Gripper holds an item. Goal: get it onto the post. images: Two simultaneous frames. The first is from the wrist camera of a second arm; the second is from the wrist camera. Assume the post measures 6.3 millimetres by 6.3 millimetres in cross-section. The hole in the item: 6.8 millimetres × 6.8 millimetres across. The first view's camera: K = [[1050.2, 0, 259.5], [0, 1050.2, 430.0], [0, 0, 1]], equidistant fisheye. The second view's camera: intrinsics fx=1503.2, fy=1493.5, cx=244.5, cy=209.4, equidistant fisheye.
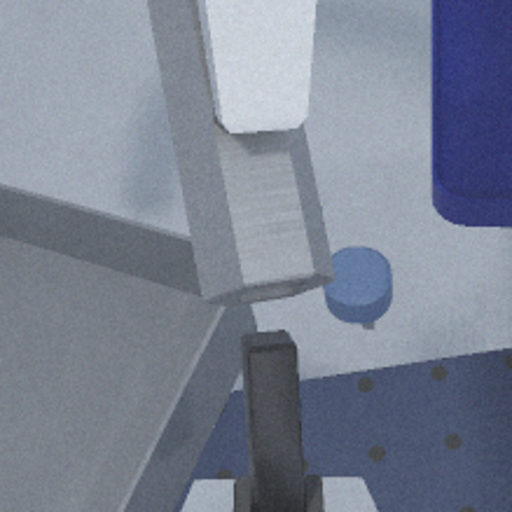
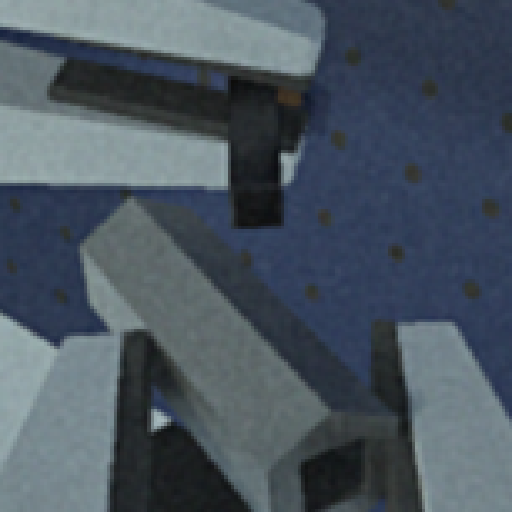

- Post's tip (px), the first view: (267,337)
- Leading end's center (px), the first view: (270,292)
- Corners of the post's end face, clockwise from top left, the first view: (243,333), (285,329), (292,342), (250,347)
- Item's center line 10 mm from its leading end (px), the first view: (253,205)
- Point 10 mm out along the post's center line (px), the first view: (263,260)
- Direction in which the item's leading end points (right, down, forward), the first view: [0.19, 0.98, -0.02]
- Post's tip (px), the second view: (256,209)
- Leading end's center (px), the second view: (139,254)
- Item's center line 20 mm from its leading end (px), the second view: (219,346)
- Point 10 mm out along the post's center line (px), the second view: (258,260)
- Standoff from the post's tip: 9.8 mm
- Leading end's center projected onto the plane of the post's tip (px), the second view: (142,204)
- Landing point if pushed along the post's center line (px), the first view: (275,375)

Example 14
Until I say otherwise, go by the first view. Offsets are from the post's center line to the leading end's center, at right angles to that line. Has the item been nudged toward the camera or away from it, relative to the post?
Toward it

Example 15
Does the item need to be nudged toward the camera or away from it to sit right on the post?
Away from it

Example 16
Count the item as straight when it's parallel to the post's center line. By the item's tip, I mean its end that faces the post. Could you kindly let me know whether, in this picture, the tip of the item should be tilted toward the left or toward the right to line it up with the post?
The tip should be tilted toward the left.

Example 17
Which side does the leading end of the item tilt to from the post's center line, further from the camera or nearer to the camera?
Nearer

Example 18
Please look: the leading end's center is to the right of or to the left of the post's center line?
Right

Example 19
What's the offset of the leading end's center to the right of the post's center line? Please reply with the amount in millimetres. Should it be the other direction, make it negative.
0.6
